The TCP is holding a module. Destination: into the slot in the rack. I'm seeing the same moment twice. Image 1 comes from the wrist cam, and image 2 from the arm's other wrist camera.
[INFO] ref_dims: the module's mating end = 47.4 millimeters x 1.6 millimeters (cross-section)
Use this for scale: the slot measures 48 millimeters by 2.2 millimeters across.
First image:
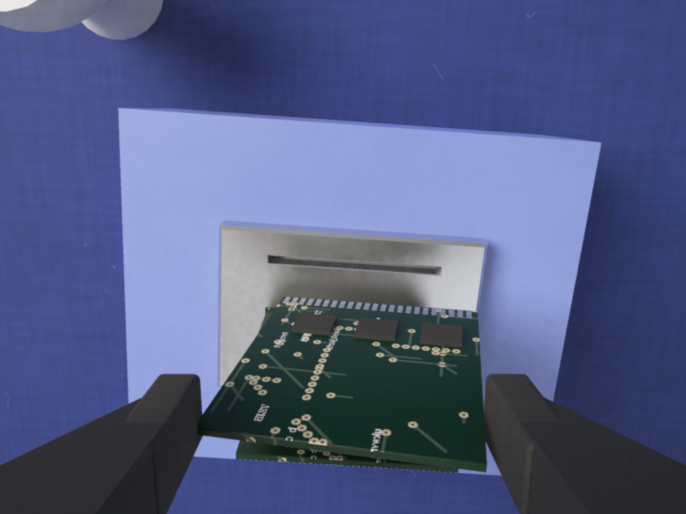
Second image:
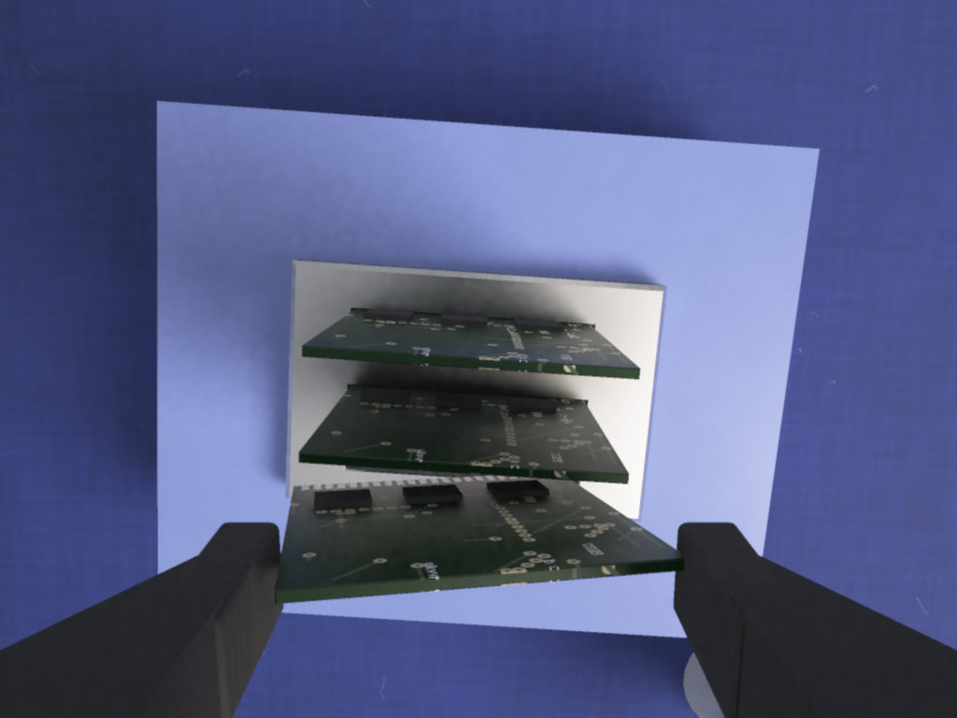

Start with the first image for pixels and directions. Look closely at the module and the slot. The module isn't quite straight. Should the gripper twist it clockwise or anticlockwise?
clockwise
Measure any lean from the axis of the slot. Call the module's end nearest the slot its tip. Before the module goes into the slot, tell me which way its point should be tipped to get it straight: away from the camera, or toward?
Away
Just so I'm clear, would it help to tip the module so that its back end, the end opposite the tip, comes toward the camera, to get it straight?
Yes
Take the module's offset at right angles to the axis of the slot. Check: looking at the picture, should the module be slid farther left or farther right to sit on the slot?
Farther left
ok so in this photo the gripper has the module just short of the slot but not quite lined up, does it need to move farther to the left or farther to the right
farther to the left
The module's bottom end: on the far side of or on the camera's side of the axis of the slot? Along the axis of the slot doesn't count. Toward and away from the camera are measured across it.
far side
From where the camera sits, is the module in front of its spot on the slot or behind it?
behind
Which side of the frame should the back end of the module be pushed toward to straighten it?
Right
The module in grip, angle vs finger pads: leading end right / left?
right
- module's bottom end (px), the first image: x=377, y=306
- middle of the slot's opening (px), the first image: x=354, y=265
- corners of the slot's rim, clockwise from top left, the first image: x=268, y=255, x=441, y=267, x=440, y=275, x=268, y=263
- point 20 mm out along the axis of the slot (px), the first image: x=356, y=287
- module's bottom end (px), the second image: x=430, y=482
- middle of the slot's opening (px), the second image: x=462, y=471
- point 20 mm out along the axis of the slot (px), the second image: x=460, y=506
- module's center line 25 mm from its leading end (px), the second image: x=454, y=519
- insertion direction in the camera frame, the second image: [0.00, -0.17, 0.99]
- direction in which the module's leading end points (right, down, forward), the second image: [-0.19, -0.05, 0.98]
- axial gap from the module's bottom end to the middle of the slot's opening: 20.3 mm
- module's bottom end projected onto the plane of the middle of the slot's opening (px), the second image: x=436, y=450
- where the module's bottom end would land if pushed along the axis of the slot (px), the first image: x=373, y=281
